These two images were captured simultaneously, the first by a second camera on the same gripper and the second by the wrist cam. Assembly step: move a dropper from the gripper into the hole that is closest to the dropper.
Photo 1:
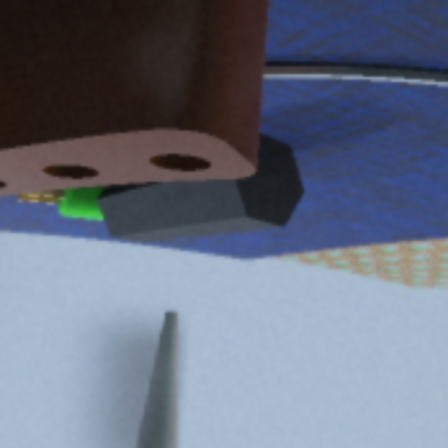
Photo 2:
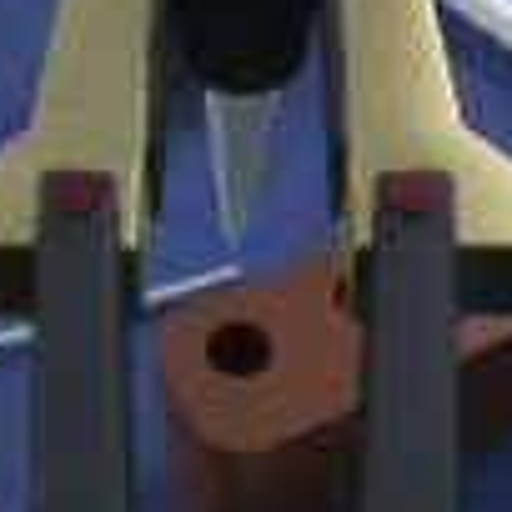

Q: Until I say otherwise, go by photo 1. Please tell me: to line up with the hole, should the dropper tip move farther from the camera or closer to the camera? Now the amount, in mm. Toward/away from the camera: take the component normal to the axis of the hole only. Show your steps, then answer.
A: Photo 1: tip at [171, 311], hole at [180, 162]
Photo 2: tip at [233, 238], hole at [239, 348]
Let g be the gap along the axis, d the offset away from photo 1's camera, and s the offset to the right in photo 1
s ≈ 0.6 mm
In photo 1 it looks 25.9 mm out along the axis: 0.96 g + 0.28 d = 25.9
In photo 2 it looks 15.4 mm out along the axis: 0.56 g + 0.83 d = 15.4
Solving: g = 26.9 mm, d = 0.4 mm
=> Closer, 0.4 mm

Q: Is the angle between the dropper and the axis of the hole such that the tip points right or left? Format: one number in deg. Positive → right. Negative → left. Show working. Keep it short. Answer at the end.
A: Tip at [171, 311]
20 mm back along its center line: [159, 424]
If it were straight, that would be at [163, 424]
The difference has a component of 3.9 px left
At about 5.7 px/mm, that's 3.9 / 5.7 = 0.7 mm
Its rear end leans asin(0.7 / 20) = 2° that way, so its tip points right
=> +2

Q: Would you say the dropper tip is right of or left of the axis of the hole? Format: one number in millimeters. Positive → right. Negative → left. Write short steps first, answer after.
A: Tip at [171, 311], hole at [180, 162]
Gap along the axis ≈ 26.8 mm
Pushed straight in, it lands at [184, 164]
Its miss has a component of 3.7 px right
Scale that way ≈ 5.79 px/mm
Offset = 3.7 / 5.79 = 0.6 mm
=> +0.6
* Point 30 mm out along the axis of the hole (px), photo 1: [166, 329]
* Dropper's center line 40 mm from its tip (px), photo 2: [243, 24]
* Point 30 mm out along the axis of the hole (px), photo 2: [238, 227]
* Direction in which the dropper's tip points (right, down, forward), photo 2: [-0.03, 0.77, 0.63]
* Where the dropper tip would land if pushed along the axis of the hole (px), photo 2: [235, 345]

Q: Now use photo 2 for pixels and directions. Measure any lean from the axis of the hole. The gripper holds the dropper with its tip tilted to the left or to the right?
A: The tip is tilted to the left.
